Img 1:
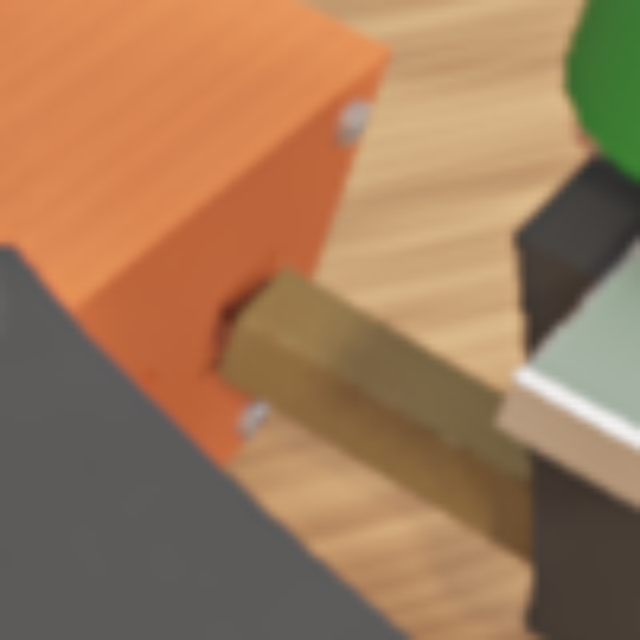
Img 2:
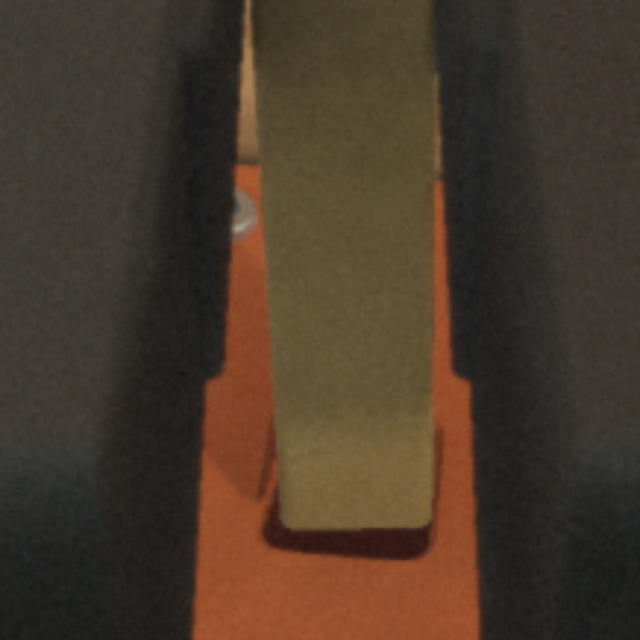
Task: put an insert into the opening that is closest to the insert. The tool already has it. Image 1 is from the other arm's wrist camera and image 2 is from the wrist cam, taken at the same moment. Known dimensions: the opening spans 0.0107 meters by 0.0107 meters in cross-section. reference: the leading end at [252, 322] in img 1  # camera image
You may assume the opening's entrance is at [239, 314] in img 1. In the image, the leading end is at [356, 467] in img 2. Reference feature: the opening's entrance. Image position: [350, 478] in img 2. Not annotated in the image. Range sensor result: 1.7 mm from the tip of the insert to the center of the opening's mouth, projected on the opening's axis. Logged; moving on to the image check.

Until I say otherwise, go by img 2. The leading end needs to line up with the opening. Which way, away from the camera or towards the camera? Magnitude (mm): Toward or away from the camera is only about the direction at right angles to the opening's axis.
away, 0.3 mm
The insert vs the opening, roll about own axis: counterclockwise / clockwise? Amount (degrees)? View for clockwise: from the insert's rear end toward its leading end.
counterclockwise, 6°
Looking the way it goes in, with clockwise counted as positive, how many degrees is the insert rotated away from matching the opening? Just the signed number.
-6
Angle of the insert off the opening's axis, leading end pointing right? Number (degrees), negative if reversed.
1
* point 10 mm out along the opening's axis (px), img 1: [328, 363]
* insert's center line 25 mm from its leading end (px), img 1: [479, 456]
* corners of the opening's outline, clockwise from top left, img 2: [278, 402], [440, 416], [428, 559], [256, 543]
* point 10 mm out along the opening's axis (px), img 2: [351, 380]
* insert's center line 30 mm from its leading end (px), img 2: [347, 108]
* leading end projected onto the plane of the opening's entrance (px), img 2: [356, 482]
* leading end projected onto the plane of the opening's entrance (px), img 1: [238, 313]
